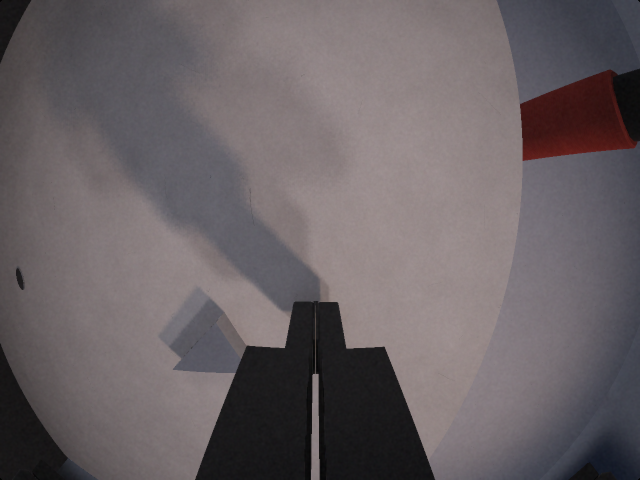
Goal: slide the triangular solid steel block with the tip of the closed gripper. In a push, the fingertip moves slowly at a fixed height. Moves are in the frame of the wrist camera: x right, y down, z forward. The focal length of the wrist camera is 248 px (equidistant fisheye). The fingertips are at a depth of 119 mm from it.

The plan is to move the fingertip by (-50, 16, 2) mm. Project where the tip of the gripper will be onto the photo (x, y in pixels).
(224, 339)

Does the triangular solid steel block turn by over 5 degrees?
Yes
